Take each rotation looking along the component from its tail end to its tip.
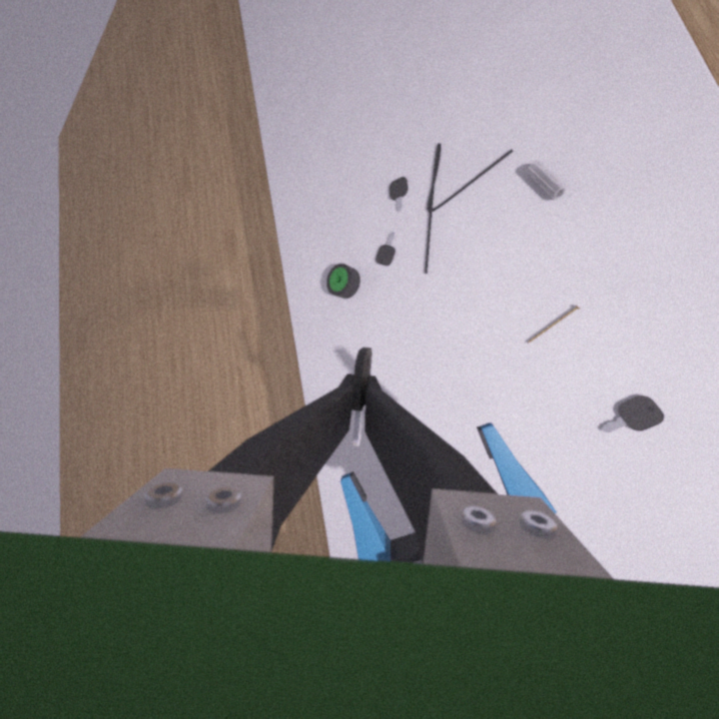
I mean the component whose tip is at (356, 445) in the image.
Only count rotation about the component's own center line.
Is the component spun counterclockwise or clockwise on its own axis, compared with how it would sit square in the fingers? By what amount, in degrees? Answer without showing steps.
9° clockwise
